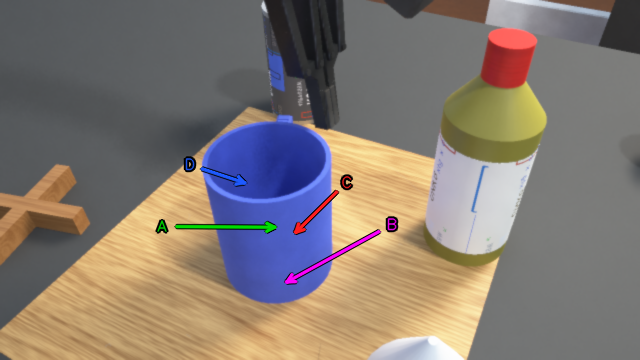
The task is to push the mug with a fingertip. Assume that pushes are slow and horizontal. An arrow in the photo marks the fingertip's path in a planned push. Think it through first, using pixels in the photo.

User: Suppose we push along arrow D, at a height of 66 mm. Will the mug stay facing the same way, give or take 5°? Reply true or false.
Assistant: Center of mass: (275, 214)
Path: (202, 168) to (244, 182)
Looking along the push, its line passes 2 mm left of the center of mass.
That leaves almost no lever to turn it.
Answer: true
